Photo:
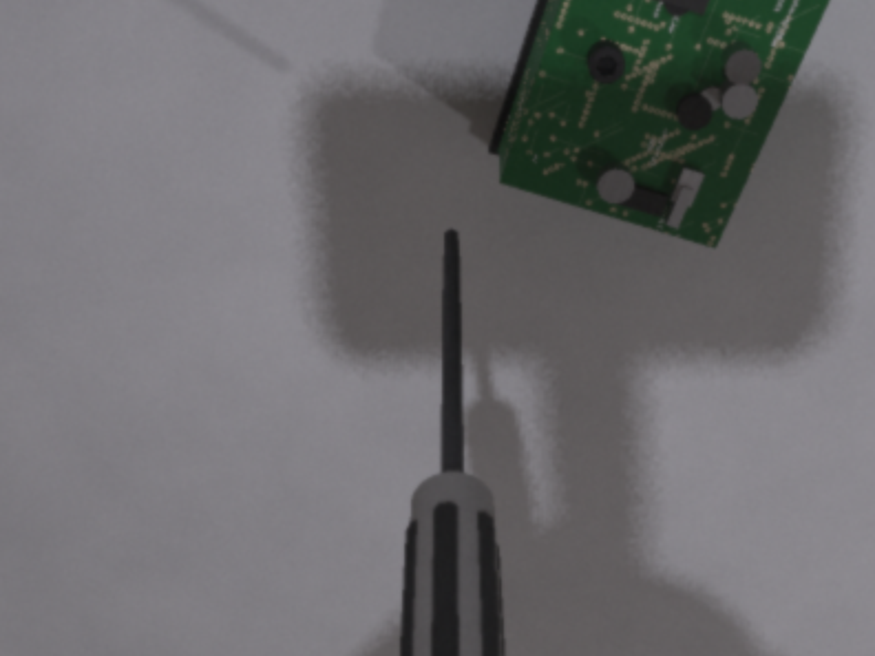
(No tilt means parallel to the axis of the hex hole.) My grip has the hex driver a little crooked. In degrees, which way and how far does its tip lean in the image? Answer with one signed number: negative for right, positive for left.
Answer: 2°
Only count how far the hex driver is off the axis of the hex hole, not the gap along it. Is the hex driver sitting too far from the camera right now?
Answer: Yes
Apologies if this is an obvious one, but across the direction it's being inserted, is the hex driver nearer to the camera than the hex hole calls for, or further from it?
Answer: further
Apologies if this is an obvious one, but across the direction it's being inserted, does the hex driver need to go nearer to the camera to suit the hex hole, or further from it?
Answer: nearer
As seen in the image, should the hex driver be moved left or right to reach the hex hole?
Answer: Right
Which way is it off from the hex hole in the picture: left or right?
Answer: Left
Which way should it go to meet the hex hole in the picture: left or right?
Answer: Right
